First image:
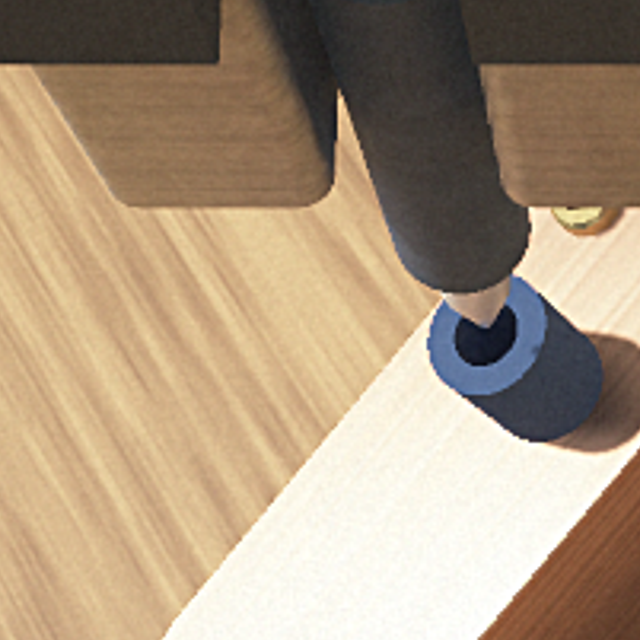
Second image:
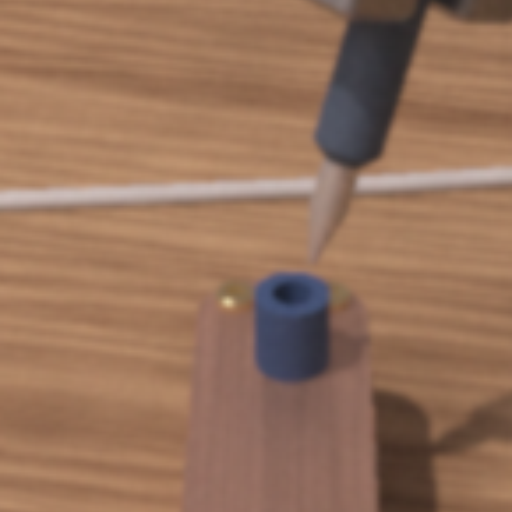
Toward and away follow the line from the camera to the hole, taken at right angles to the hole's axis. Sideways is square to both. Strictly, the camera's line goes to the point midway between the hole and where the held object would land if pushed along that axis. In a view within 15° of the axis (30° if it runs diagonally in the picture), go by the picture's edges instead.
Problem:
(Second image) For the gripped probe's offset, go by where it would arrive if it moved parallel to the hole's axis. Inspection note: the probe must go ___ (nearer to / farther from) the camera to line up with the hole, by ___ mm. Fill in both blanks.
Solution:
Nearer to, 0.6 mm
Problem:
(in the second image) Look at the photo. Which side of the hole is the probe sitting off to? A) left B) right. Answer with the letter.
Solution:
B
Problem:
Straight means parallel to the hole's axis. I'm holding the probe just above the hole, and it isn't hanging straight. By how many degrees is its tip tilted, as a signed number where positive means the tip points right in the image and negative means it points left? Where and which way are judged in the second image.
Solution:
-15.5°
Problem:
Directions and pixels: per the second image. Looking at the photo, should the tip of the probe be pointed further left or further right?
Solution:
It should be pointed further right.
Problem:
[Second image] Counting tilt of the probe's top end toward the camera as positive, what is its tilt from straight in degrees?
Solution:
-13.7°
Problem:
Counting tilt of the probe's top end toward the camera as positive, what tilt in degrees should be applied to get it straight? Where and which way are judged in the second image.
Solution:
13.7°
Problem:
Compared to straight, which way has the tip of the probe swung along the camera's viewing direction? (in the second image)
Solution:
Toward the camera
